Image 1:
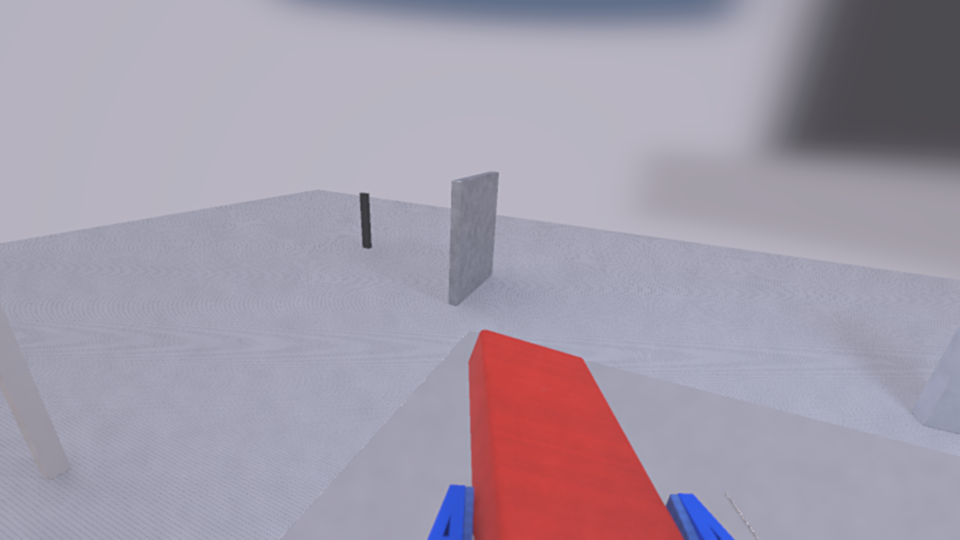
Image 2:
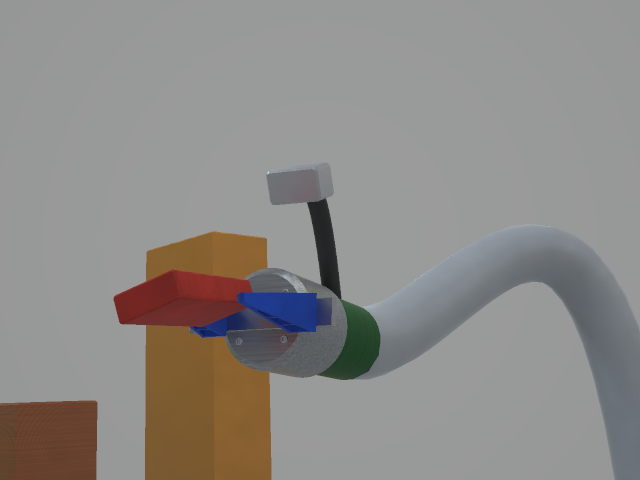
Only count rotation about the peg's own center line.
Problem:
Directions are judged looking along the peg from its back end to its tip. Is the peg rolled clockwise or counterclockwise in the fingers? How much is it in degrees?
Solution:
Clockwise, 17 deg
